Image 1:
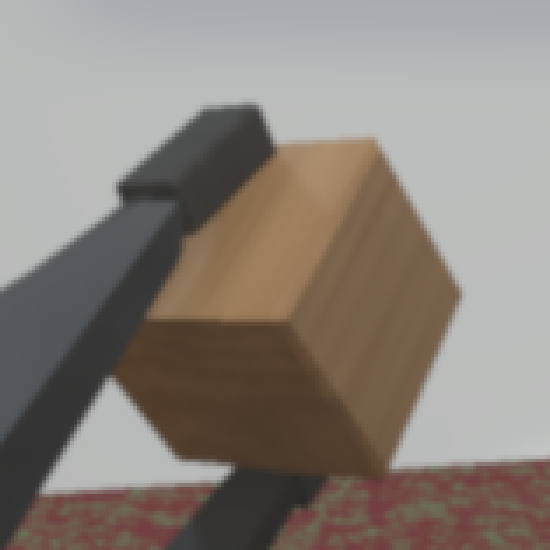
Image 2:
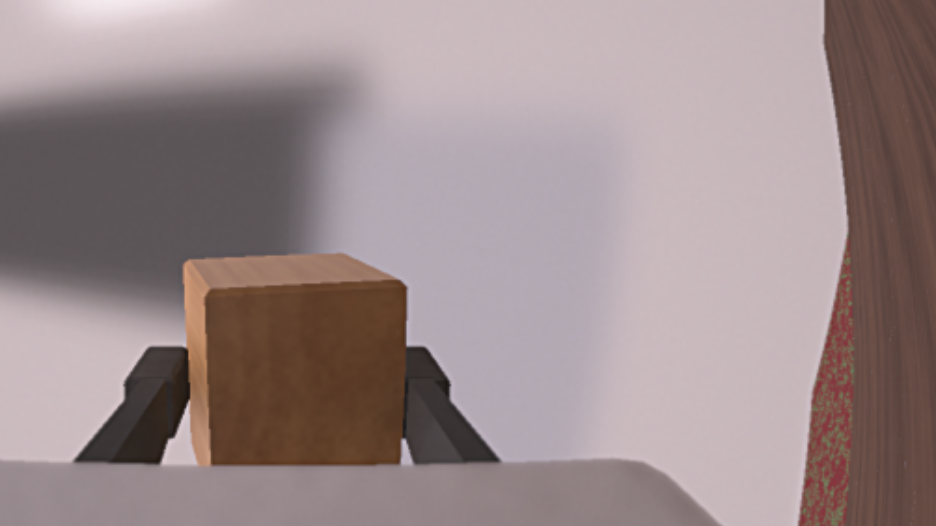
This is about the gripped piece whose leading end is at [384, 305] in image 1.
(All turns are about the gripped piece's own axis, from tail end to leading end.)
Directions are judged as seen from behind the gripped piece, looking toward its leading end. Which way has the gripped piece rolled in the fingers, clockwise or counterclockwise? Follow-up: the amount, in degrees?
13 degrees clockwise
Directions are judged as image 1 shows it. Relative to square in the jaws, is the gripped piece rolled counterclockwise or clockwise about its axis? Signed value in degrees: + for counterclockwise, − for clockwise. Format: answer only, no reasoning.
13
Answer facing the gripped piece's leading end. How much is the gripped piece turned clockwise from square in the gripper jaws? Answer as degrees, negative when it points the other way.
-13
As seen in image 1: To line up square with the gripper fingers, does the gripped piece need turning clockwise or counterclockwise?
Clockwise
